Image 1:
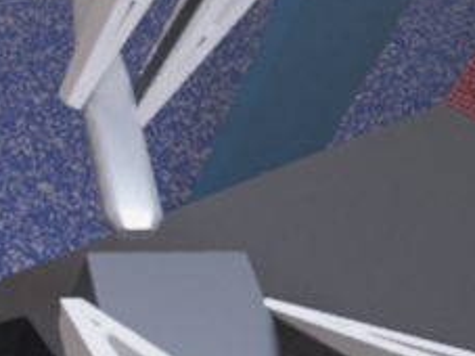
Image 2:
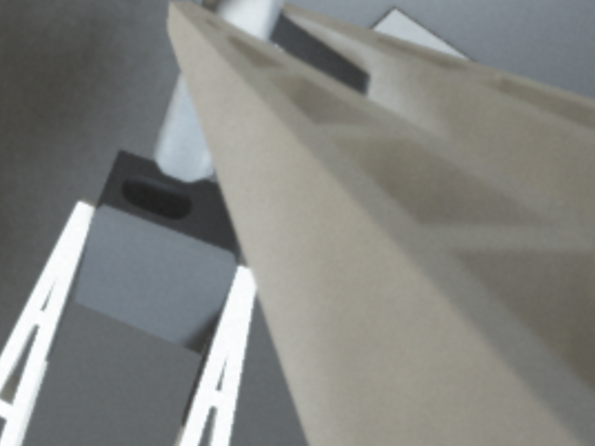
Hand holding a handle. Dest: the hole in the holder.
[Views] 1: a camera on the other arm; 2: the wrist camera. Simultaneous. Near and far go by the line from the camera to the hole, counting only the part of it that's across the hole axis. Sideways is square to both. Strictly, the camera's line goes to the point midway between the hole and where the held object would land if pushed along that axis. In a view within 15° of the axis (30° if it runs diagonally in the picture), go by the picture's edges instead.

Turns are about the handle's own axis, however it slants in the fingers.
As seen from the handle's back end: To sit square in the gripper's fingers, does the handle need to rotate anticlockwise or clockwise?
Anticlockwise
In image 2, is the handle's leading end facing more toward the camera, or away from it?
Away
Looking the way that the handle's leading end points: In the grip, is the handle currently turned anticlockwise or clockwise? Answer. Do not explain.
Clockwise
